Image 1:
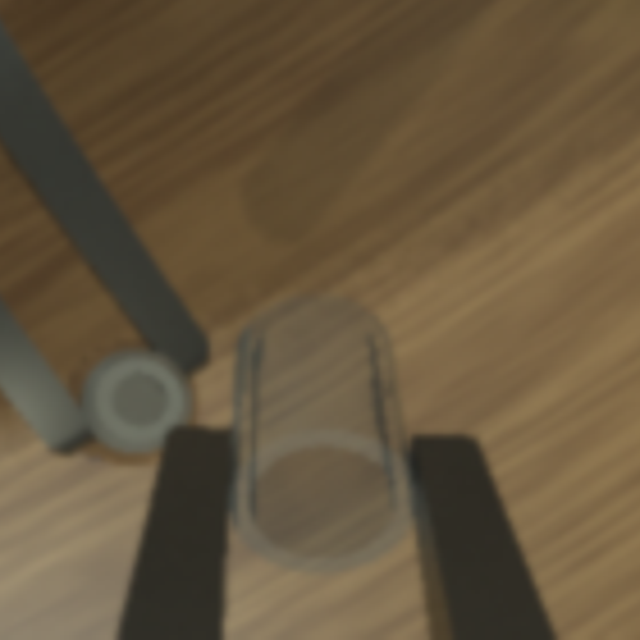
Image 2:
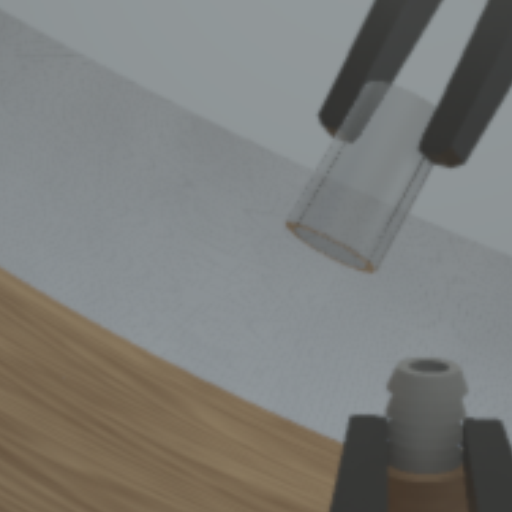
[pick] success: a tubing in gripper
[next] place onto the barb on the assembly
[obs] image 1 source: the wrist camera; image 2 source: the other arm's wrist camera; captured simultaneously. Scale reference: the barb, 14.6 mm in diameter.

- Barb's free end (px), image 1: [139, 400]
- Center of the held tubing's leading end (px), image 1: [314, 359]
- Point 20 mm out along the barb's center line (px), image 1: [149, 395]
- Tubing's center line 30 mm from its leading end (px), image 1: [322, 495]
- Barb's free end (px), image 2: [428, 366]
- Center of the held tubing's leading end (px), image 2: [329, 248]
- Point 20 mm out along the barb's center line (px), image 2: [435, 261]
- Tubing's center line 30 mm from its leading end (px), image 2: [403, 116]
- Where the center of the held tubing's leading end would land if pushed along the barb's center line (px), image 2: [325, 348]
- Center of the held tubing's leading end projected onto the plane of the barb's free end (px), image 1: [290, 368]
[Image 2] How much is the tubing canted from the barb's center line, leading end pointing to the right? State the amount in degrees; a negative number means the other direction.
-24
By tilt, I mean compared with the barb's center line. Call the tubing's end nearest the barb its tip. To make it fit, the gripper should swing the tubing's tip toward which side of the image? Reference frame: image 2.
Right
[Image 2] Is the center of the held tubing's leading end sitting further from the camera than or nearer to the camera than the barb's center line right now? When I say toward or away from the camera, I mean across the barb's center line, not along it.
Further
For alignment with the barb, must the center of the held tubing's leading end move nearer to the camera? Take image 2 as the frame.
Yes
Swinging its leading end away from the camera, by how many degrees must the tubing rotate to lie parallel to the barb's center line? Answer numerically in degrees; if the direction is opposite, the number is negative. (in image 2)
+24
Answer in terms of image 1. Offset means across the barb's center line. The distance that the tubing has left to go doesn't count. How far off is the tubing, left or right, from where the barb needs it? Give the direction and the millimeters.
19.7 mm right
